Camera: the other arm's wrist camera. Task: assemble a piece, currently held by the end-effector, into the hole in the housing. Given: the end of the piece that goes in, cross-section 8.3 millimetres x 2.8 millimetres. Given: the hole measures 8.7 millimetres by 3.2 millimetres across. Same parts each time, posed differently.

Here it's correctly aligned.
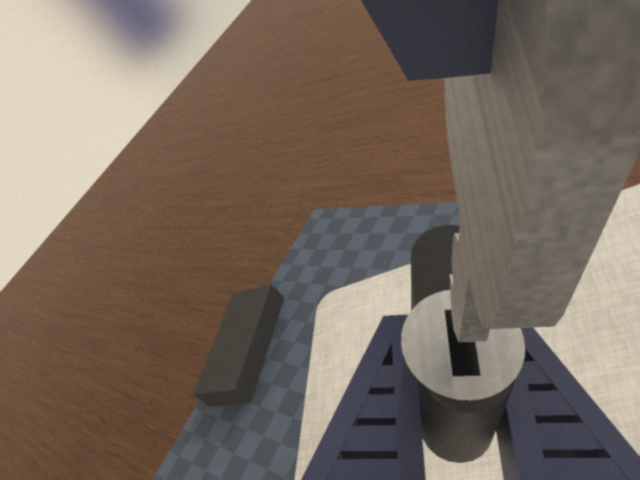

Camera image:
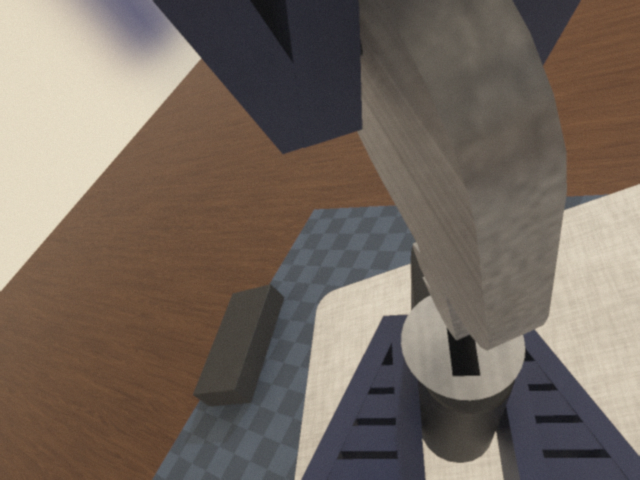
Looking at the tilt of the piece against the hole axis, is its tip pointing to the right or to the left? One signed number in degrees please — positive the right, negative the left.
+7.3

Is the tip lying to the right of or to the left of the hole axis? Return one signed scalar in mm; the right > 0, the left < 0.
-1.4
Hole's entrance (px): [461, 341]
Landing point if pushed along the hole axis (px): [450, 336]

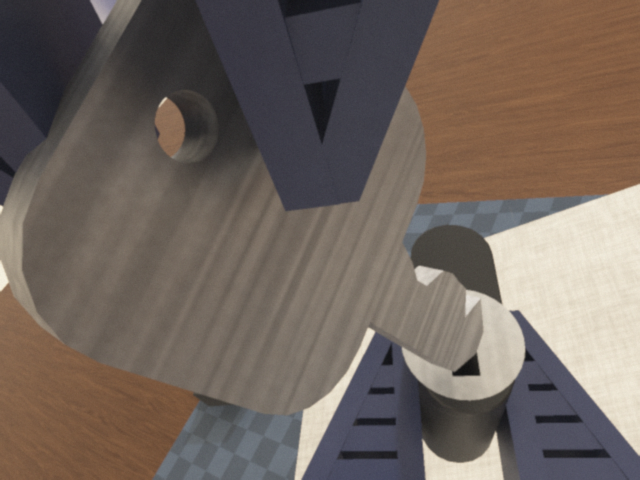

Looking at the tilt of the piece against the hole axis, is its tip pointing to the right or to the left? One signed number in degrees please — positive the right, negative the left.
+27.0

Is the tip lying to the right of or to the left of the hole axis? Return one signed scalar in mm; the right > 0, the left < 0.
+0.7
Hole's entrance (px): [461, 341]
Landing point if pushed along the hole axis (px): [464, 360]
